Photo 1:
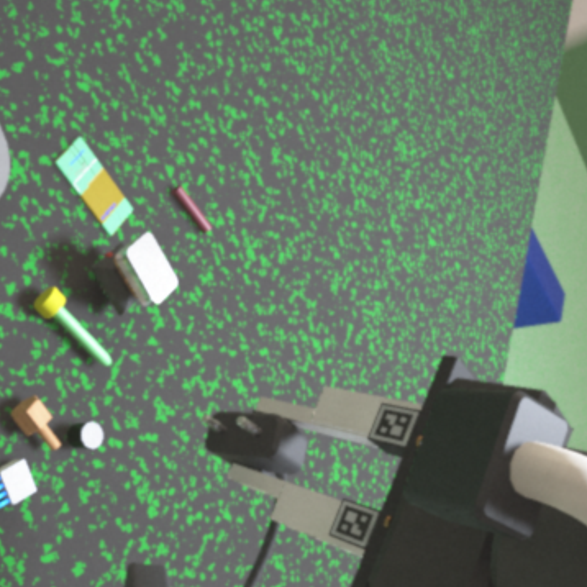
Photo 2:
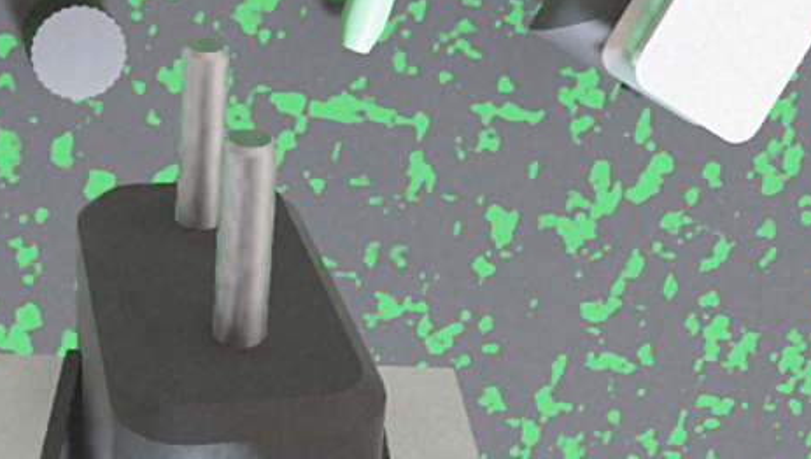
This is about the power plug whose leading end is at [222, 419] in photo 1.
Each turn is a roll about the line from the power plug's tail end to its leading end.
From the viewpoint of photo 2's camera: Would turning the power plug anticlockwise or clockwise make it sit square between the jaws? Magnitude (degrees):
12° clockwise
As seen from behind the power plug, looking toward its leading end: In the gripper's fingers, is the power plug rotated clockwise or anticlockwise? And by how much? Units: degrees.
12° clockwise
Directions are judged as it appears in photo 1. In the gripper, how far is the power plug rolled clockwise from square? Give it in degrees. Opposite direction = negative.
-12
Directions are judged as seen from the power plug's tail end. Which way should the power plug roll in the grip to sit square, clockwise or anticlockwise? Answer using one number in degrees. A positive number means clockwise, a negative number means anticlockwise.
-12
